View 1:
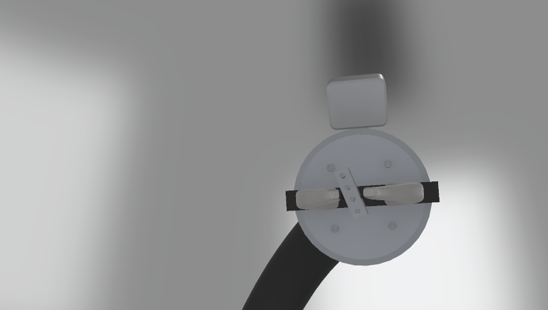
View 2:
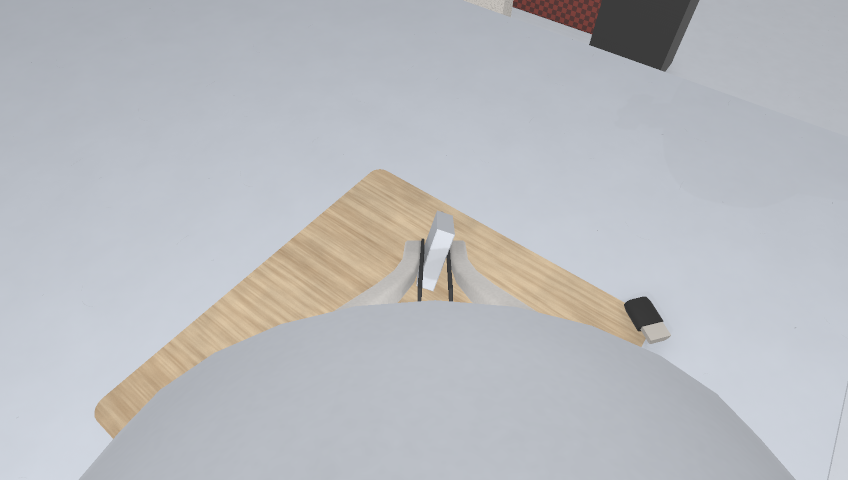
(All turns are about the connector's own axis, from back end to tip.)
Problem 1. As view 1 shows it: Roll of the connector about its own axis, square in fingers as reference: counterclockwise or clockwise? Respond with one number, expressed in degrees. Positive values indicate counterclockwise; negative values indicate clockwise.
19.2
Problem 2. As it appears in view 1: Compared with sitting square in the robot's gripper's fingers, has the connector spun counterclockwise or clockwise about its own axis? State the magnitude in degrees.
19.2° counterclockwise
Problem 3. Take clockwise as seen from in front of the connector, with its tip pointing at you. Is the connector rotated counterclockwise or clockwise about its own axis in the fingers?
Counterclockwise
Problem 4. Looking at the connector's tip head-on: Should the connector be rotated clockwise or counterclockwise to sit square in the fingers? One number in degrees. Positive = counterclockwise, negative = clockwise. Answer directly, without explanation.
-19.2
